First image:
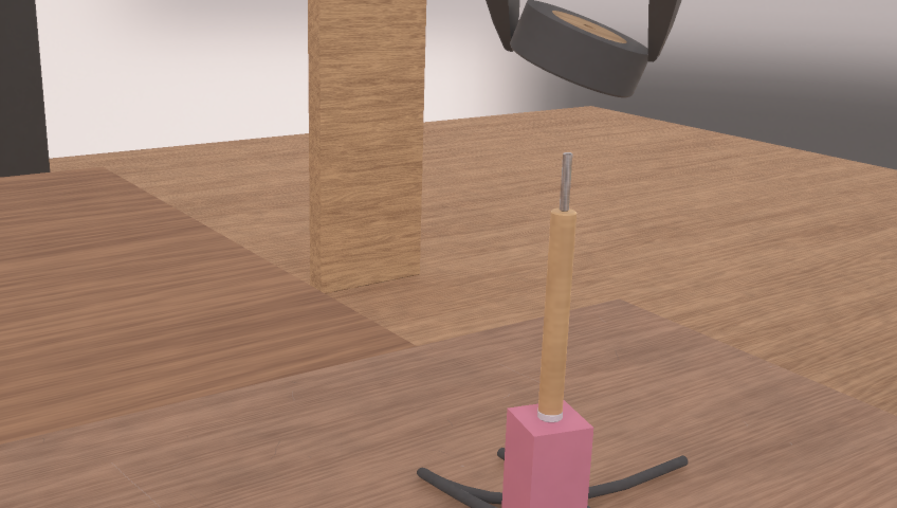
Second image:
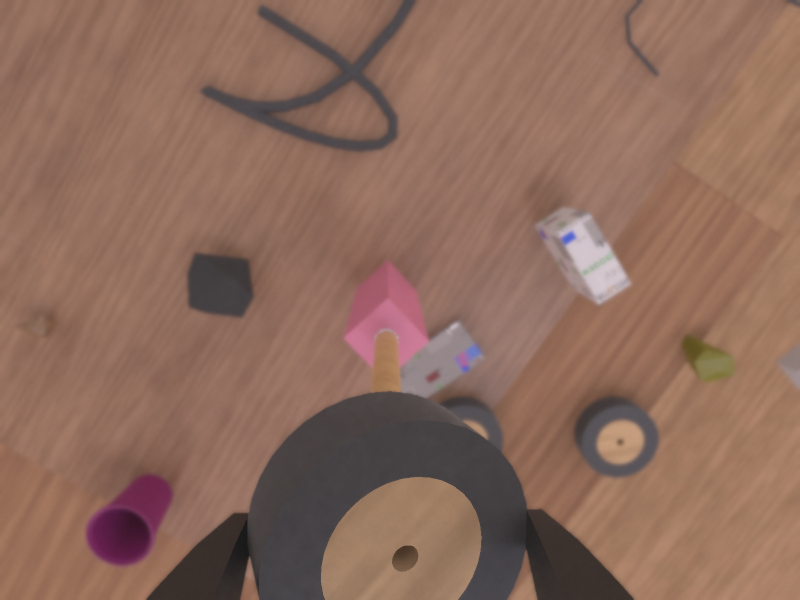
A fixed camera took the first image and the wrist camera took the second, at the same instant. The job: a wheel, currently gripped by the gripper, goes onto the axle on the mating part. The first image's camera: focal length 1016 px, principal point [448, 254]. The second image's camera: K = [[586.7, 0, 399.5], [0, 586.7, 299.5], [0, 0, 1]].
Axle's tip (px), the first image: [567, 152]
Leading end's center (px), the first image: [570, 70]
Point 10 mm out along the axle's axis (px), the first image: [569, 125]
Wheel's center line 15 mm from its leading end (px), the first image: [587, 30]
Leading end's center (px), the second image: [373, 510]
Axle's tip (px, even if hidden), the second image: [385, 460]
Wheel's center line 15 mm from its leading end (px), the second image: [402, 553]
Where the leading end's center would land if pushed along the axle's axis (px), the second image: [376, 442]
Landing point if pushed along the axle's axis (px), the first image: [565, 150]
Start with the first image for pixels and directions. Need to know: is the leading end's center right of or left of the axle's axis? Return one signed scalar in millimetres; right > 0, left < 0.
-1
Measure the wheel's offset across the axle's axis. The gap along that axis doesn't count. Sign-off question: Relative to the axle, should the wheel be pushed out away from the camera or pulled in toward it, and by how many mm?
In toward the camera, 5 mm
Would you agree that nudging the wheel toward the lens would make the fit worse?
No
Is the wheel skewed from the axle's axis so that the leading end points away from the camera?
Yes
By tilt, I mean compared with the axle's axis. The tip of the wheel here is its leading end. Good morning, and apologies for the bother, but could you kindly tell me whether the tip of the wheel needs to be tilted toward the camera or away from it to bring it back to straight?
Toward
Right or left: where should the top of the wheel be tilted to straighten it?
left
